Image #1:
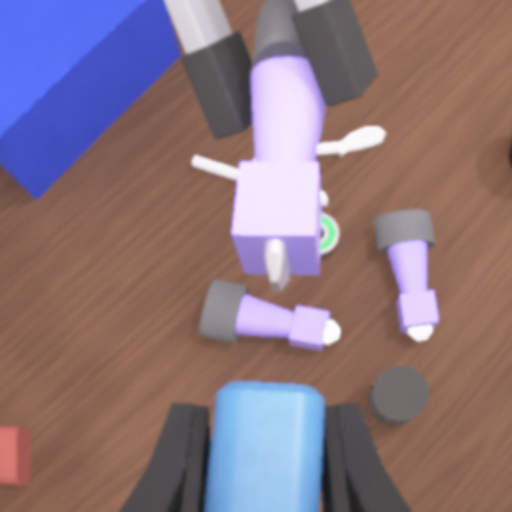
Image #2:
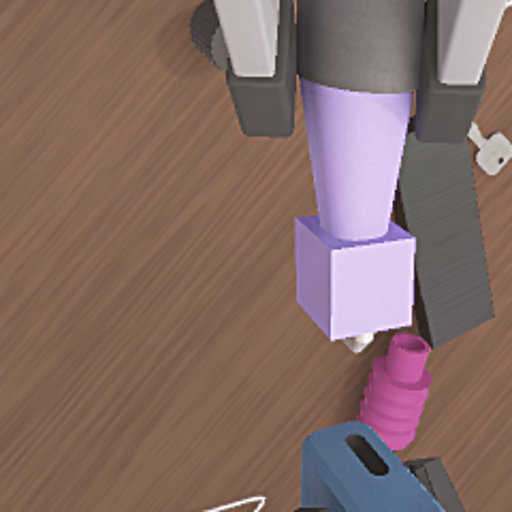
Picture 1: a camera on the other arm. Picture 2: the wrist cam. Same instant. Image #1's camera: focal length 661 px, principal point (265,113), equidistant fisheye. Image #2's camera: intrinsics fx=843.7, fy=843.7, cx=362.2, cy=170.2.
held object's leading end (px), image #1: (275,287)
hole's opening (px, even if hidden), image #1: (286,411)
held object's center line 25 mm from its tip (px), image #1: (283,183)
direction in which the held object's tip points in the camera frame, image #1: [-0.08, 0.78, -0.62]
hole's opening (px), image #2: (366,454)
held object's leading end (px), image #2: (351,345)
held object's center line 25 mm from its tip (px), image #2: (353,224)
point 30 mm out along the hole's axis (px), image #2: (372,323)
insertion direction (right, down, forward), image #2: [-0.04, 0.95, 0.31]
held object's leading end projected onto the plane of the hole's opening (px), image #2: (347,455)
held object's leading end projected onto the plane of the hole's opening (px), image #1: (266,411)

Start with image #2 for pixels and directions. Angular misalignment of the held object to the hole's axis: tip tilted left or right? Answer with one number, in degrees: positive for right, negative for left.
+1

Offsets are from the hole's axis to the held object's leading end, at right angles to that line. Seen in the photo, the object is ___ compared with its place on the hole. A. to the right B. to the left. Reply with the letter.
B

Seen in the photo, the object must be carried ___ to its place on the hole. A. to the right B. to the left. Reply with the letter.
A

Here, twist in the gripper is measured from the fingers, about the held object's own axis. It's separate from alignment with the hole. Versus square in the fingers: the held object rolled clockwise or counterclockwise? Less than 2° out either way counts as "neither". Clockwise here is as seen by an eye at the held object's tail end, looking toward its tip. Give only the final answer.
counterclockwise

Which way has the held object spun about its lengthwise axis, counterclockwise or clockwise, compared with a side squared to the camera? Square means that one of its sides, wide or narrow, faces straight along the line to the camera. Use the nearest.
counterclockwise

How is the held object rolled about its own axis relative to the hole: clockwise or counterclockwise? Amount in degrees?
4° clockwise

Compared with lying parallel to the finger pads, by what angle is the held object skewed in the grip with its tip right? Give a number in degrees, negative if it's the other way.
+1

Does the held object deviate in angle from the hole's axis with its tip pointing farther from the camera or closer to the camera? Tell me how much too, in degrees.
2° closer

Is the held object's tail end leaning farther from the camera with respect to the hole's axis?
yes
